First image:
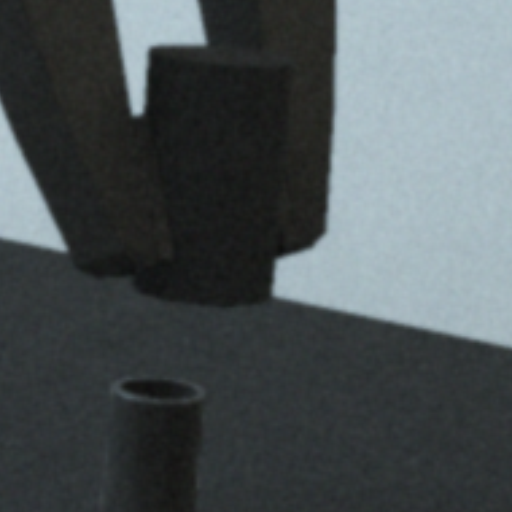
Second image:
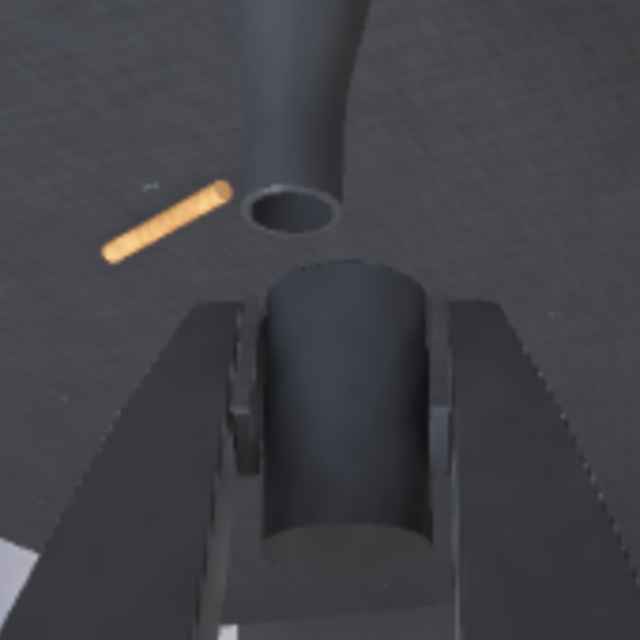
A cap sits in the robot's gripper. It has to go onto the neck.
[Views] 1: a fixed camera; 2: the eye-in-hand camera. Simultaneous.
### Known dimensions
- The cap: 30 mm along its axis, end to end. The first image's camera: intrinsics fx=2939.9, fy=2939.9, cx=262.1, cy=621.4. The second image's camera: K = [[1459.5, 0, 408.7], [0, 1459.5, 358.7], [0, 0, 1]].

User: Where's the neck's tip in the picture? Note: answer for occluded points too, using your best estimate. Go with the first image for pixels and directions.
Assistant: (159, 389)
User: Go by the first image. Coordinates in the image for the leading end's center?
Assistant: (201, 291)
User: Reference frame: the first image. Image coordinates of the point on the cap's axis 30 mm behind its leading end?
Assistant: (221, 55)
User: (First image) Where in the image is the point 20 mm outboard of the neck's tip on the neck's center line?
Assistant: (173, 235)
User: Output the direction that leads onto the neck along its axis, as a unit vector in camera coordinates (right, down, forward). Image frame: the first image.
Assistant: [-0.10, 0.94, 0.33]
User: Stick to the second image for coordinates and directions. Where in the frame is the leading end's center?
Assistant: (347, 298)
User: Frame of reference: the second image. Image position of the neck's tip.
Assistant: (291, 213)
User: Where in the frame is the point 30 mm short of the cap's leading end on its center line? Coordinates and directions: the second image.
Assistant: (346, 549)
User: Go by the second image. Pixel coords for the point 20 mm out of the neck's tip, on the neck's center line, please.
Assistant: (287, 368)
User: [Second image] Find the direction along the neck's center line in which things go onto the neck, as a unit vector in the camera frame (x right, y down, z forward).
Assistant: [-0.01, -0.92, 0.39]
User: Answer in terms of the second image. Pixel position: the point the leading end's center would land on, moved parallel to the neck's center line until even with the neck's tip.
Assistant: (348, 207)
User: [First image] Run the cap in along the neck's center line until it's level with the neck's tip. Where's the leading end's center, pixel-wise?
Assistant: (193, 381)
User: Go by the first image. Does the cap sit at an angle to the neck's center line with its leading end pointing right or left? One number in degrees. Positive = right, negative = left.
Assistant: 0.6
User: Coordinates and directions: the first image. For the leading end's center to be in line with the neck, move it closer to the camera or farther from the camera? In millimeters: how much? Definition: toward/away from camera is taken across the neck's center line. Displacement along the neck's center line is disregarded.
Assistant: closer, 5.5 mm
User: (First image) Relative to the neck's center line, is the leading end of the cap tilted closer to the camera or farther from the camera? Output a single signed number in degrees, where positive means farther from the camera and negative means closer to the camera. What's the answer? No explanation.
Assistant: -1.6
